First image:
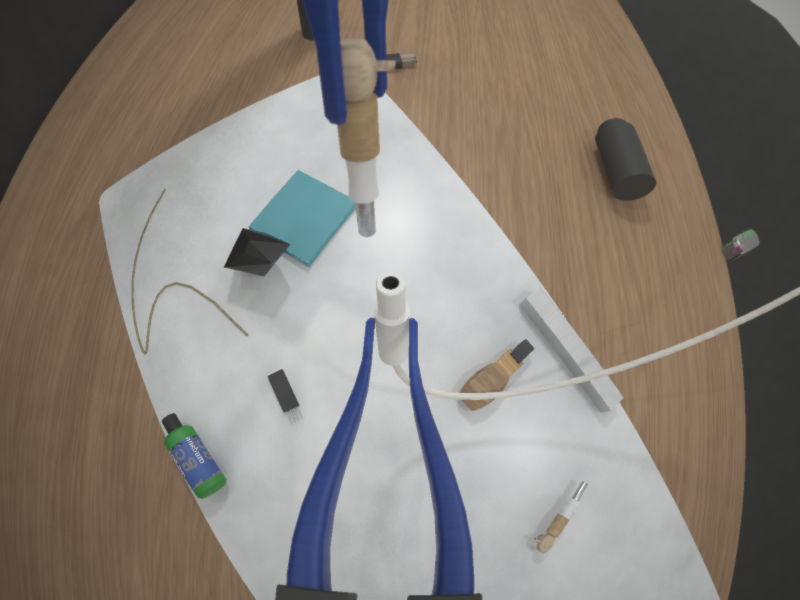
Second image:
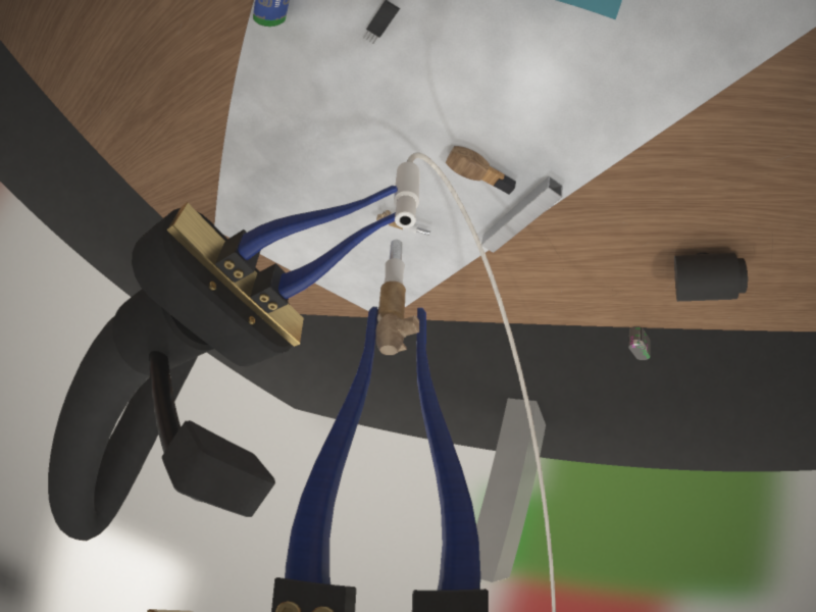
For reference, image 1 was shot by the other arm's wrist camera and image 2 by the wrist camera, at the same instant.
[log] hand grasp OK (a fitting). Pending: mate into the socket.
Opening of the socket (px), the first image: (390, 282)
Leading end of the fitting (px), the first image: (367, 231)
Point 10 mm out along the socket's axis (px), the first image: (389, 261)
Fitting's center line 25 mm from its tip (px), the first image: (360, 155)
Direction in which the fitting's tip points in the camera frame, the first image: [0.01, 0.60, 0.80]
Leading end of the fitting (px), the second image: (396, 243)
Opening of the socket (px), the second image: (405, 220)
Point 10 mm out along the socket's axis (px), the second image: (404, 234)
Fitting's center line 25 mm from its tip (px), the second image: (393, 287)
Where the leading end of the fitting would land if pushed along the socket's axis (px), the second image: (399, 211)
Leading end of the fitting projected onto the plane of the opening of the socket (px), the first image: (372, 283)

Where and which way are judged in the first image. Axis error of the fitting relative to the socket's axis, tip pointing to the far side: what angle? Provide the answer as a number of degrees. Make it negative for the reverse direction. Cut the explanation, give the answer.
0

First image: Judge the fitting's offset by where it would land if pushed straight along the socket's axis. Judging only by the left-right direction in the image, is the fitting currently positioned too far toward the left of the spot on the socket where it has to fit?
Yes

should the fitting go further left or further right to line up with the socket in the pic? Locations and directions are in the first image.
further right
